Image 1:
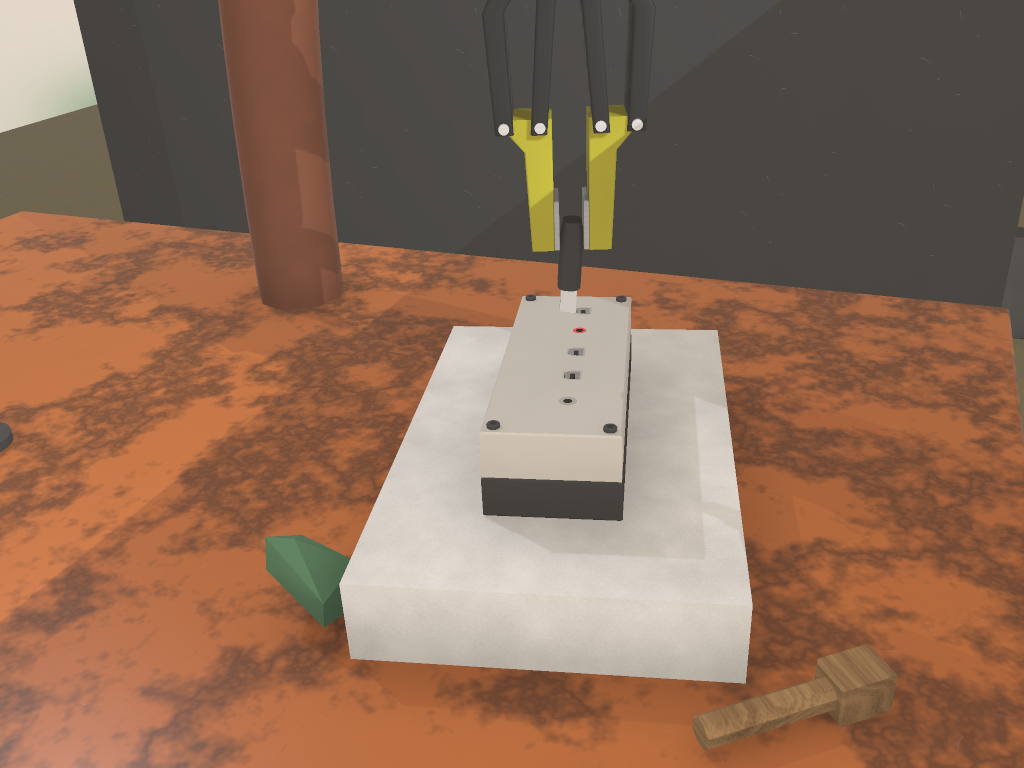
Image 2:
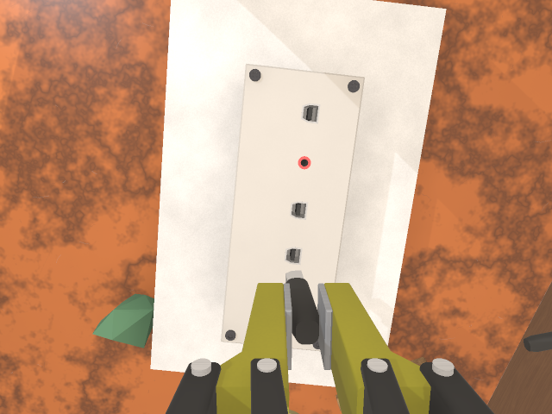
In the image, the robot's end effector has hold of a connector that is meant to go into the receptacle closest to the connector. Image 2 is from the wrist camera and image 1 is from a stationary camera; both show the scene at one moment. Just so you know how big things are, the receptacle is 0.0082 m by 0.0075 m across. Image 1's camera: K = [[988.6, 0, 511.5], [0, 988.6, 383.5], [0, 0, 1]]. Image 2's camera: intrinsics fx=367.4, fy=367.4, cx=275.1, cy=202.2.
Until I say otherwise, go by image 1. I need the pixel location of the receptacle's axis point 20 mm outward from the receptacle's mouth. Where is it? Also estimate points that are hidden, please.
(571, 337)

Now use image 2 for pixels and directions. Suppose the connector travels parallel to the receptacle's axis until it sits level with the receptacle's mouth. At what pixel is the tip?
(290, 255)

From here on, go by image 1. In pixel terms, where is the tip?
(567, 309)

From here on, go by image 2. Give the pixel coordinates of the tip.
(293, 278)

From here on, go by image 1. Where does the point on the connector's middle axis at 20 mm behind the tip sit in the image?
(569, 270)

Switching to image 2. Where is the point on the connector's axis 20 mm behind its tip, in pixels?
(298, 298)

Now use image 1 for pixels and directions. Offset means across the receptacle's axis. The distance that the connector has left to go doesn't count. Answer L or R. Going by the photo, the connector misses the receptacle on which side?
L

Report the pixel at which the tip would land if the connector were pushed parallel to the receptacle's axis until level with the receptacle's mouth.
(568, 375)

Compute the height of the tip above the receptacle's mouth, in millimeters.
35

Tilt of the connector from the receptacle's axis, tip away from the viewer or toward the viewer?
away

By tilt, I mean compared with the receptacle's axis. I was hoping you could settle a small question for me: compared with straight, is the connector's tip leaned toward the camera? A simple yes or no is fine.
No

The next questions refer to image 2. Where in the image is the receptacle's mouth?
(293, 255)

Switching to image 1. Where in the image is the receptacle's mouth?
(572, 375)

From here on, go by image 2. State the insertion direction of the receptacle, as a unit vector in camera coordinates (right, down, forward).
[0.00, -0.17, 0.99]

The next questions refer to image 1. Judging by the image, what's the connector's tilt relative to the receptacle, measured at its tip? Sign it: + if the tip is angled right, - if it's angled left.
-3.7°

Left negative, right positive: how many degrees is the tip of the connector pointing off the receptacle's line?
-3.7°

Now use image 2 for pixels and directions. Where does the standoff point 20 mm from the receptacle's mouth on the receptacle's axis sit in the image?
(295, 267)
